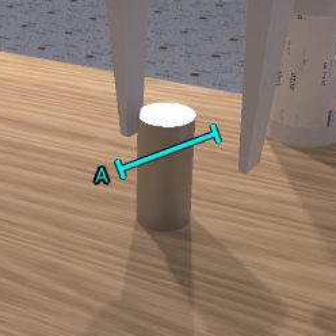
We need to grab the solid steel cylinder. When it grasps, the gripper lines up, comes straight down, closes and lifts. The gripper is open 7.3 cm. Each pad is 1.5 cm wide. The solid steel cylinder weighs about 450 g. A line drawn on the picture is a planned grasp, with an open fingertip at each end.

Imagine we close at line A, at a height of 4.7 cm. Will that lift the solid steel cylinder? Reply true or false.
true
